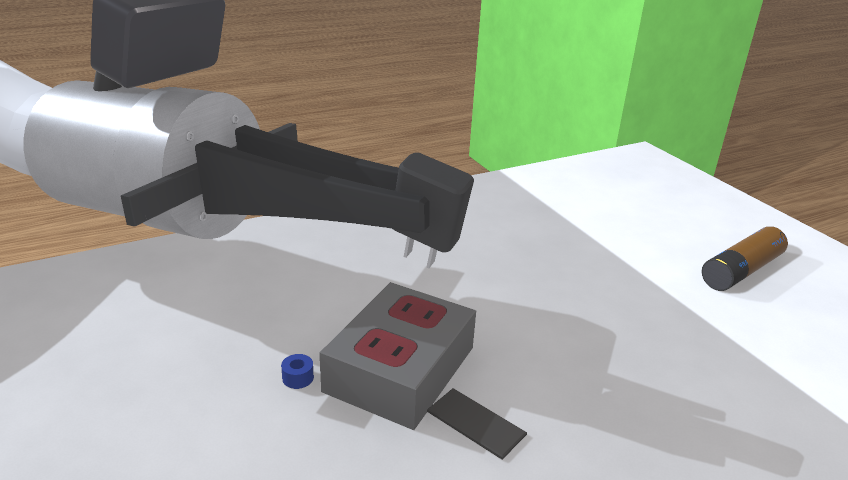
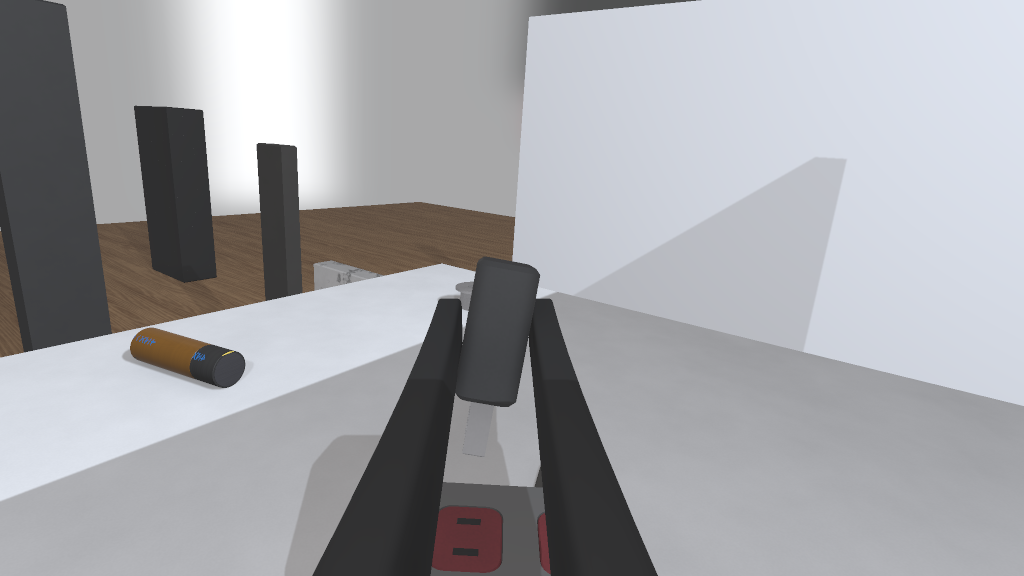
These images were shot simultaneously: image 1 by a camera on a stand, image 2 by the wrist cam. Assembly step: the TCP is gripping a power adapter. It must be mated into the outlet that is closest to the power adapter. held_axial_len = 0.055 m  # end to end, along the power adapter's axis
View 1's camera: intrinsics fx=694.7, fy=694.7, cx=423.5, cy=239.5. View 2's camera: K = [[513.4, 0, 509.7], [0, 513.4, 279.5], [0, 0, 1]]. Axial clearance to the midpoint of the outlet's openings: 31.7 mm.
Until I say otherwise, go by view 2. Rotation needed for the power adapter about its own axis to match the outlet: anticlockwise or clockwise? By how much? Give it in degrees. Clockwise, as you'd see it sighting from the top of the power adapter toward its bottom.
1° clockwise
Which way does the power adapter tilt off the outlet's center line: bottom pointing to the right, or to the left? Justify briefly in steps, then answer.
Bottom at (473, 446)
50 mm back along its center line: (505, 277)
If it were straight, that would be at (482, 280)
The difference has a component of 22.9 px to the right
At about 3.62 px/mm, that's 22.9 / 3.62 = 6.3 mm
Its top leans asin(6.3 / 50) = 7° that way, so its bottom points to the left
Answer: Left
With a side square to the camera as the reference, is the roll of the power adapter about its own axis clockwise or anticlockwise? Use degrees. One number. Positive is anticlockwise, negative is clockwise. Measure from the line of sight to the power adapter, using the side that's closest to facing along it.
3
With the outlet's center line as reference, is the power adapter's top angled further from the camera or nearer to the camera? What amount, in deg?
11° further
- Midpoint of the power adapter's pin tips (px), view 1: (419, 259)
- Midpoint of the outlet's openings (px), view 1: (417, 311)
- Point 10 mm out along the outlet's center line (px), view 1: (418, 295)
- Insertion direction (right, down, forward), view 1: [-0.04, 0.86, 0.51]
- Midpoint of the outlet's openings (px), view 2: (467, 536)
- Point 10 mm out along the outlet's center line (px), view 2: (468, 508)
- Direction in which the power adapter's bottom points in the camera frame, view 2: [-0.18, 0.98, 0.07]
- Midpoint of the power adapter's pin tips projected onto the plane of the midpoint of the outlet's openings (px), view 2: (469, 536)
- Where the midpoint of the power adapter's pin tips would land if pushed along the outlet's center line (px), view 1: (416, 311)
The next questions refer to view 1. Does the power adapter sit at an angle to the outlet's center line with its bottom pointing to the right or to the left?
Left
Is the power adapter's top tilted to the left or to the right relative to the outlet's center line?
Right
